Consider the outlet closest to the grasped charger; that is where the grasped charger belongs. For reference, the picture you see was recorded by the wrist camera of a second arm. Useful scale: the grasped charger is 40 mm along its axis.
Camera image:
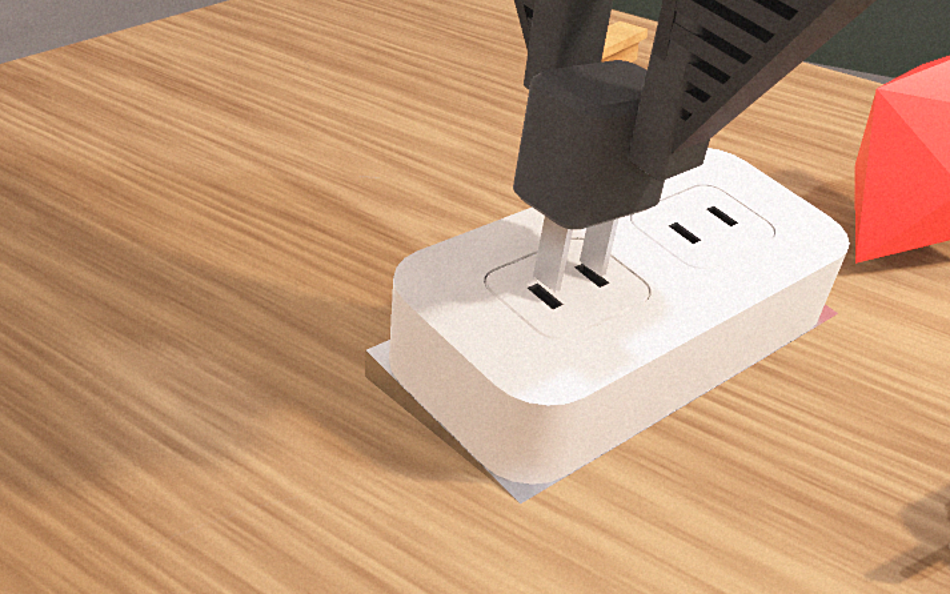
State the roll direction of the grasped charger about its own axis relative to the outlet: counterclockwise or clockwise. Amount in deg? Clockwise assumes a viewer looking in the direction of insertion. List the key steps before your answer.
Across its tip, its midline runs from (558, 269) to (580, 284)
Matched to the outlet, that would run from (558, 269) to (580, 284)
So it's rolled about 0°
Answer: 0°
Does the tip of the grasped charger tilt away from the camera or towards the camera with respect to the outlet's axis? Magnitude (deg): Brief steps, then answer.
If it were straight, the grasped charger would be seen about 53° from end-on
It's seen about 60° from end-on
Its rear end leans 60 - 53 = 7° away from the camera, so its tip points towards the camera
Answer: Towards, 7°
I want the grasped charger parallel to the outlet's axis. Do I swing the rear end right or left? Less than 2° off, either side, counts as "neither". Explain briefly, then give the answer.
Tip at (569, 276)
30 mm back along its center line: (600, 135)
If it were straight, that would be at (596, 145)
The difference has a component of 2.0 px right
At about 5.59 px/mm, that's 2.0 / 5.59 = 0.4 mm
Its rear end leans asin(0.4 / 30) = 1° that way, so its tip points left
Answer: neither
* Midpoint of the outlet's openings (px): (568, 285)
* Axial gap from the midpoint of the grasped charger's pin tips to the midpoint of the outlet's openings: 2.0 mm
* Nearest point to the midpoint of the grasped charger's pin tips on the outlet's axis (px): (570, 277)
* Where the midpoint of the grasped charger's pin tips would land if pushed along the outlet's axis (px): (568, 284)
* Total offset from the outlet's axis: 0.2 mm
